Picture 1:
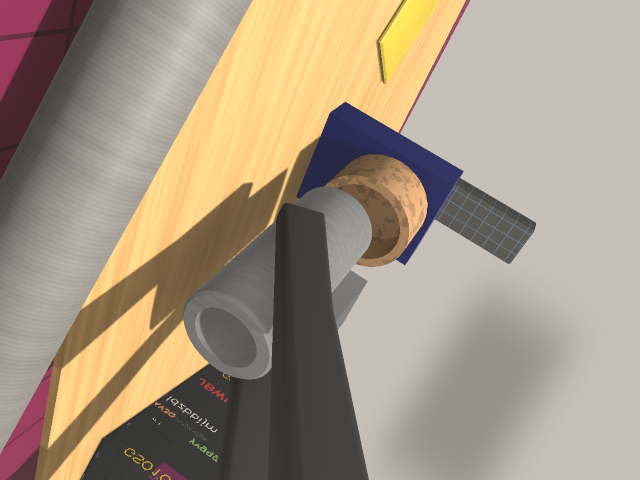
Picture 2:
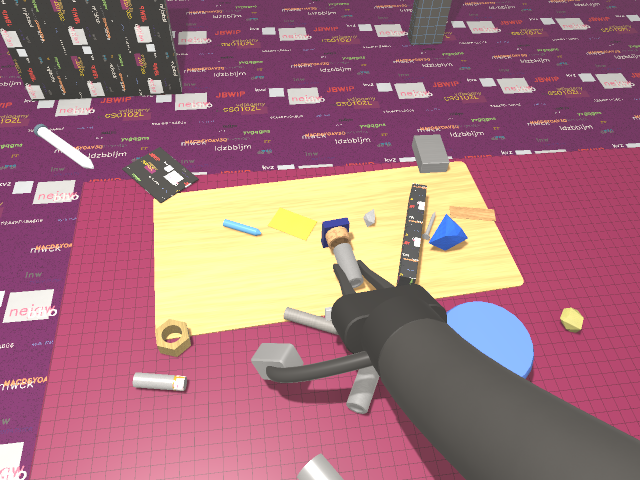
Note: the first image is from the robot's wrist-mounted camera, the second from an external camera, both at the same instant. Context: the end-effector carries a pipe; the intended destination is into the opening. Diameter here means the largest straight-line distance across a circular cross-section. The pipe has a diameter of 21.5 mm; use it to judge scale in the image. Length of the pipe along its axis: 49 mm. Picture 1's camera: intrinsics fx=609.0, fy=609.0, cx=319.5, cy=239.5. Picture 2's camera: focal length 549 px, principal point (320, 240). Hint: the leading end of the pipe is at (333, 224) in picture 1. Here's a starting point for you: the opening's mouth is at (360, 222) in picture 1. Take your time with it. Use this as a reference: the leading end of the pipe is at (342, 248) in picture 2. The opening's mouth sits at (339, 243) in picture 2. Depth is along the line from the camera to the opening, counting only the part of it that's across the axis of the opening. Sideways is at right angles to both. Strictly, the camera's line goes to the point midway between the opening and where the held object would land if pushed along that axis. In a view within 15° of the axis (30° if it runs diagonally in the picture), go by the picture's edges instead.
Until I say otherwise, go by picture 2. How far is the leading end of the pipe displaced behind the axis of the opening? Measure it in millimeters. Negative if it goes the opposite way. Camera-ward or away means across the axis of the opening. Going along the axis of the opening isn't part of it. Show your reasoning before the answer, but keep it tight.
Picture 2: tip at (342, 248), opening at (339, 243)
Picture 1: tip at (333, 224), opening at (360, 222)
Let g be the gap along the axis, d the offset away from picture 2's camera, and s the offset to the right in picture 2
s ≈ 0.5 mm
In picture 2 it looks 6.8 mm out along the axis: 0.82 g + 0.57 d = 6.8
In picture 1 it looks -4.8 mm across the axis (right is positive): -0.89 d + 0.46 s = -4.8
Solving: g = 4.4 mm, d = 5.7 mm
Final answer: +5.7
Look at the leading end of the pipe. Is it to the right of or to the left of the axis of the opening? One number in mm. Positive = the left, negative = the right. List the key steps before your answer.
Tip at (342, 248), opening at (339, 243)
Gap along the axis ≈ 4.3 mm
Pushed straight in, it lands at (341, 246)
Its miss has a component of 0.4 px to the right
Scale that way ≈ 0.86 px/mm
Offset = 0.4 / 0.86 = 0.5 mm
Final answer: -0.5
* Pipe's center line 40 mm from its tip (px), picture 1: (250, 312)
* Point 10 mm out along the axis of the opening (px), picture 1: (344, 240)
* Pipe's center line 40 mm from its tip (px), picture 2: (352, 276)
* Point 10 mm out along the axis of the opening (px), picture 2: (342, 250)
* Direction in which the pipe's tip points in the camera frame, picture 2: [-0.26, -0.77, 0.58]
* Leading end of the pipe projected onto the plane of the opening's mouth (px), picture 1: (340, 217)
